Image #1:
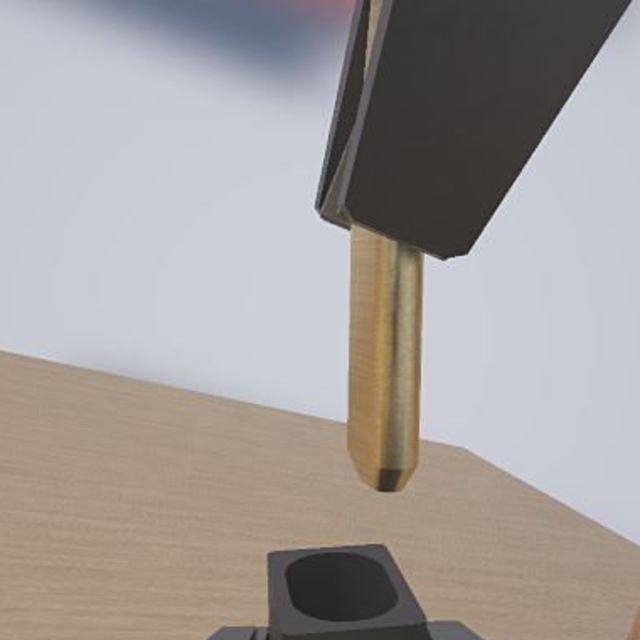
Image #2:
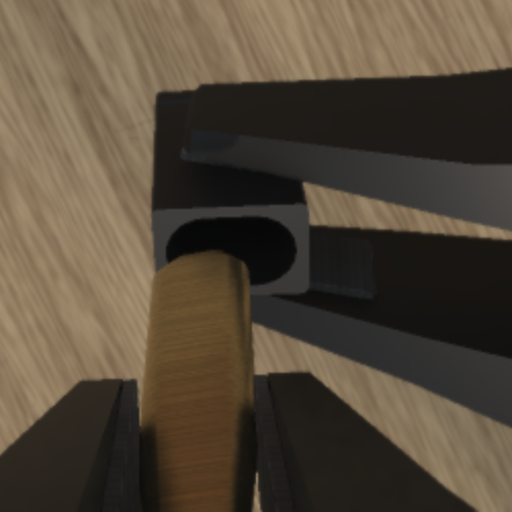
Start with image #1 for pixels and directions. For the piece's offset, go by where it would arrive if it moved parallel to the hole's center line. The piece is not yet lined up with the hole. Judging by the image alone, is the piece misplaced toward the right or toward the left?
Toward the right
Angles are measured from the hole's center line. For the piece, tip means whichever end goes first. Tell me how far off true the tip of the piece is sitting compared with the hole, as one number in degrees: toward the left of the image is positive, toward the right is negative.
2°
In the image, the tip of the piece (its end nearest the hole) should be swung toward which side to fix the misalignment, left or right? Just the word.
right
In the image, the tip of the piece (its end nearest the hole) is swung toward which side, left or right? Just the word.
left
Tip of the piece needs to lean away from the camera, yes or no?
Yes
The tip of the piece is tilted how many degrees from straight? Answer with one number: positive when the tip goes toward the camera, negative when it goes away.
+2°
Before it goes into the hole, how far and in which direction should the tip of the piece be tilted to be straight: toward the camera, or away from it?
2° away from the camera
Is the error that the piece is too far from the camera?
Yes
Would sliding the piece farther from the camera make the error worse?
Yes
